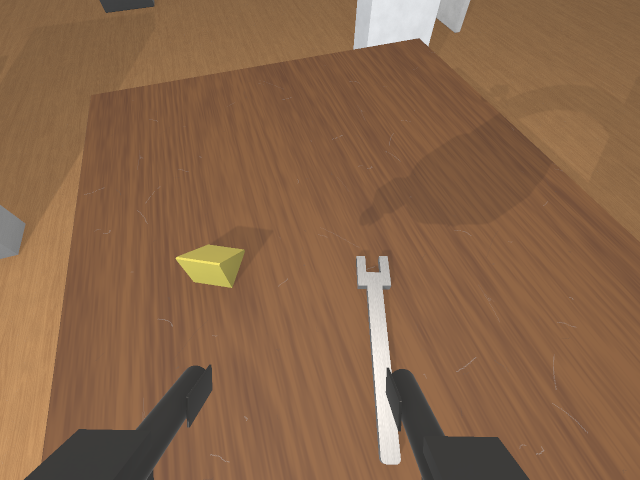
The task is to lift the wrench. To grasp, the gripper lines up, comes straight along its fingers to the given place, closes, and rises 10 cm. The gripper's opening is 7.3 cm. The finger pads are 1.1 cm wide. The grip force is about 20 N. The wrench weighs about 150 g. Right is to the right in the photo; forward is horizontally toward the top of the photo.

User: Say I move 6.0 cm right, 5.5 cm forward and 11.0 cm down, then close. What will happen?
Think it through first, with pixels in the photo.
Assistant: Open fingertips: [338, 328] and [428, 330]
Their height above the table: 0.9 cm
Way in: clear.
The fingers overlap it by 0.3 cm from their tips.
Width at the pads: 1.2 cm
Once gripped, the pads press on it head-on.
Weight: about 150 g
Center of mass: [378, 333]
The pads can hold that.
Answer: It's held firmly, and lifts cleanly.

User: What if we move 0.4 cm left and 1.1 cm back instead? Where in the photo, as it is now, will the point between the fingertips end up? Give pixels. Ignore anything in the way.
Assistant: [287, 408]

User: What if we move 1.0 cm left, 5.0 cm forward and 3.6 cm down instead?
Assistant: [288, 299]
